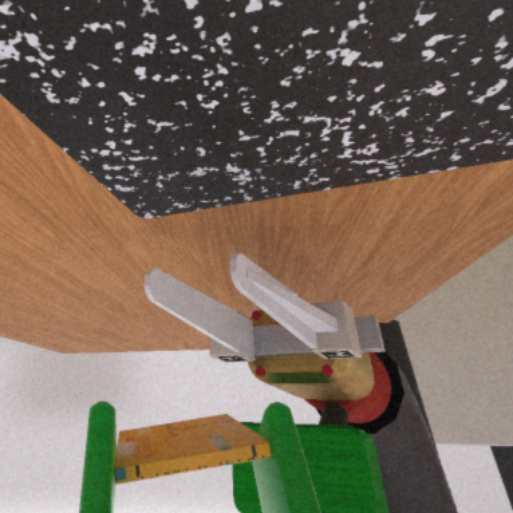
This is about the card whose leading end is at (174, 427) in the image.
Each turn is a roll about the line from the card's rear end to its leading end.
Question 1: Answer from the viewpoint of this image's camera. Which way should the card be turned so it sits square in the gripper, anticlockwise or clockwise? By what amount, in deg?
8 deg clockwise
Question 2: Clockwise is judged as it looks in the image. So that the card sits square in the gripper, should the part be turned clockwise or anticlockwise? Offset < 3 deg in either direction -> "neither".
Clockwise
